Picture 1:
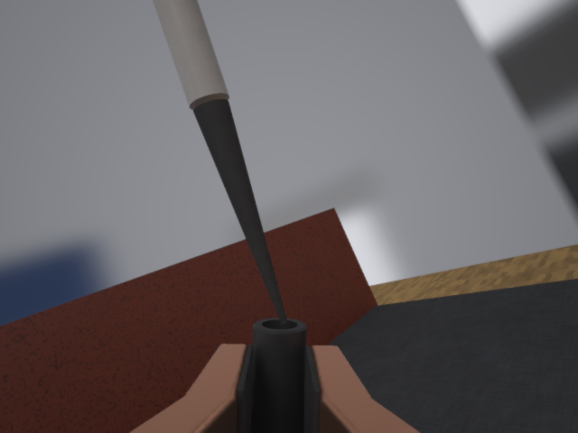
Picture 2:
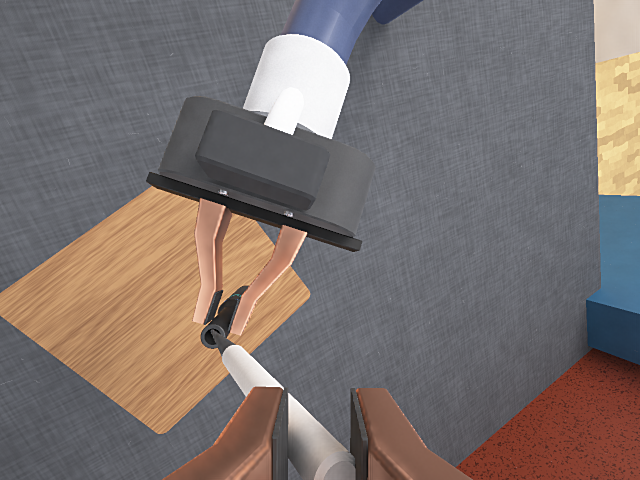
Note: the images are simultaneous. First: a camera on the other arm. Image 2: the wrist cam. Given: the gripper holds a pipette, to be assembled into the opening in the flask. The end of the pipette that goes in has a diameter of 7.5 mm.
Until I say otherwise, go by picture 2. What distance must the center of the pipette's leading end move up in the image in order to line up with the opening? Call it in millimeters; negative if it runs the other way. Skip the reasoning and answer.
-3.2

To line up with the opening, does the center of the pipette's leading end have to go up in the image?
No

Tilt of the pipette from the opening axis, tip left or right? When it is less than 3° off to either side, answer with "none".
Left

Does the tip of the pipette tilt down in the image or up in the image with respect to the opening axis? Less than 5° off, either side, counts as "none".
none

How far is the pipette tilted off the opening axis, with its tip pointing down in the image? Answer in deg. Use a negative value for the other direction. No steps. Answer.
2
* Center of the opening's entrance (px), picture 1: (279, 324)
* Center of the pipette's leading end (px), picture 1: (284, 322)
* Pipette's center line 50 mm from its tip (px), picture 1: (208, 98)
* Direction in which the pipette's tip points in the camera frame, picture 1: [0.31, 0.95, 0.08]
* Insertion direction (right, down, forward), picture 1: [-0.02, 1.00, -0.08]
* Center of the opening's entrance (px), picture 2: (212, 336)
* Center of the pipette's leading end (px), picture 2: (212, 330)
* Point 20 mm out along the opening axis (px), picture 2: (202, 349)
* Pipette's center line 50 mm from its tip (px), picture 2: (234, 357)
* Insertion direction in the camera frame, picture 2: [-0.07, 0.02, 1.00]
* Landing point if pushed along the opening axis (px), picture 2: (212, 330)
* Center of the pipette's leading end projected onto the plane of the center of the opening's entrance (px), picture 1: (284, 328)

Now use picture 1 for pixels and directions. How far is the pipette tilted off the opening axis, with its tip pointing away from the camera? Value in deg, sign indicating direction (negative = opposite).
10

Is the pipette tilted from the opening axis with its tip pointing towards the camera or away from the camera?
Away
